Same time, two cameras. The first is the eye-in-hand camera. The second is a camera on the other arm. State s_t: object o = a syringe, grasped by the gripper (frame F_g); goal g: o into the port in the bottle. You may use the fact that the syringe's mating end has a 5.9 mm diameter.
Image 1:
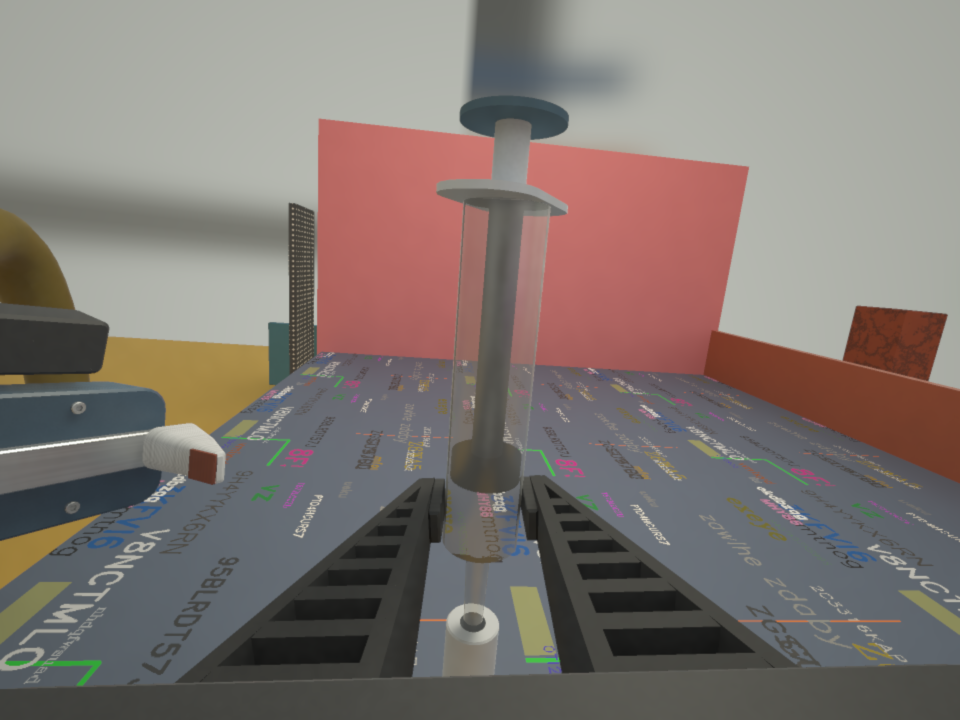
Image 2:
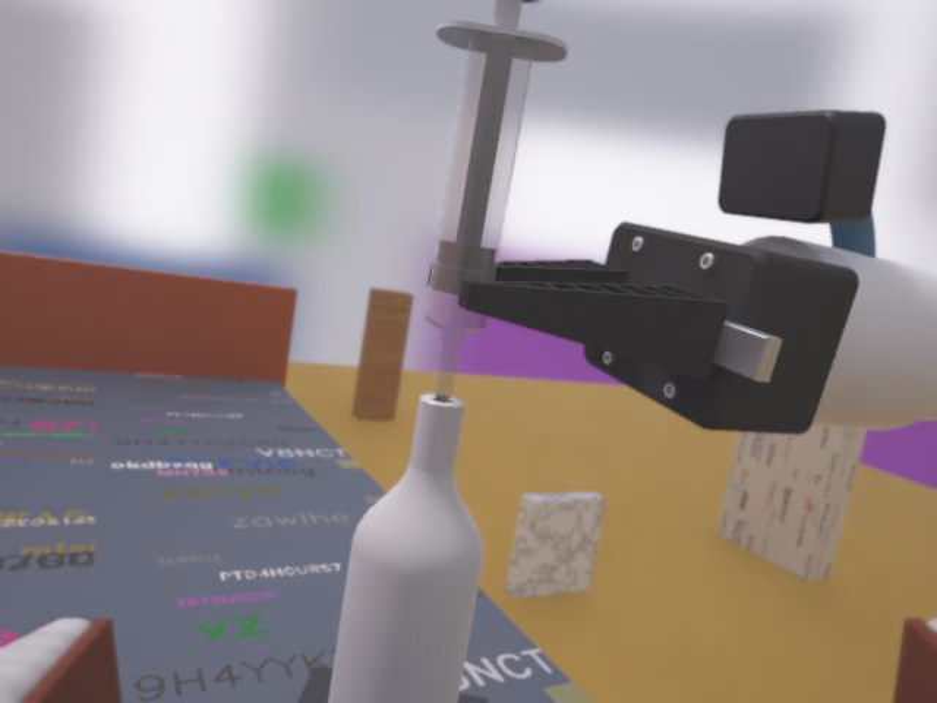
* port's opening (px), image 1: (472, 621)
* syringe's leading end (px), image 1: (473, 618)
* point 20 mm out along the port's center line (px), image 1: (479, 549)
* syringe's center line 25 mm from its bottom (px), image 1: (480, 527)
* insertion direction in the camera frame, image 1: [-0.08, 0.98, 0.20]
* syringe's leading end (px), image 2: (442, 397)
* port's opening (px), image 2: (442, 400)
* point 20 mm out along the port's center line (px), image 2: (453, 332)
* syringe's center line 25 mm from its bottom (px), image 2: (456, 311)
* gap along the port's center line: 0.9 mm
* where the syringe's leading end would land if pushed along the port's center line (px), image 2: (442, 400)
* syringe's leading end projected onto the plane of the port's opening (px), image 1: (472, 621)
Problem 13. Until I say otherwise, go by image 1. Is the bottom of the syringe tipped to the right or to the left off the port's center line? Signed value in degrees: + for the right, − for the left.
0
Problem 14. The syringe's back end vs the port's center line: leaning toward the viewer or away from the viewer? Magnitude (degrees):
0°
